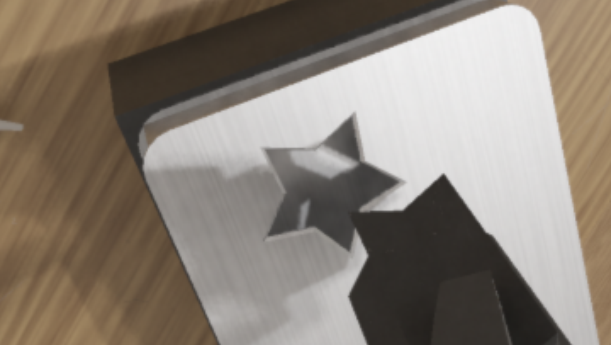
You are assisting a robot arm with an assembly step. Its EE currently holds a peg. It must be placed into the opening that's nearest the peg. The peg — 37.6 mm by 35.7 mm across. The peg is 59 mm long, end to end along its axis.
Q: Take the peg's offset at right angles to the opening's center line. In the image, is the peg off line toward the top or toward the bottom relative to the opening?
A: Toward the bottom
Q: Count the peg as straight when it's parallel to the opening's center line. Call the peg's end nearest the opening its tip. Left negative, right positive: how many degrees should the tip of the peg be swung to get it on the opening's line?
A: -3°
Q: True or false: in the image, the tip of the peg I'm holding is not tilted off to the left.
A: True
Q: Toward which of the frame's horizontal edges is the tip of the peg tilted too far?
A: Toward the top edge
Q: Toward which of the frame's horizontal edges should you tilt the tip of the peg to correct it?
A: Toward the bottom edge
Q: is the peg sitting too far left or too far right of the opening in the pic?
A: too far right
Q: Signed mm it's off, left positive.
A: -11.8 mm
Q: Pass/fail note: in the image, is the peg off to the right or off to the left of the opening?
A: Off to the right
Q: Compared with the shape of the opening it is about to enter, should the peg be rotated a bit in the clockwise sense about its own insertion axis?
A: Yes
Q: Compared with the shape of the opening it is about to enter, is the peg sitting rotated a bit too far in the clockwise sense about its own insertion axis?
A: No
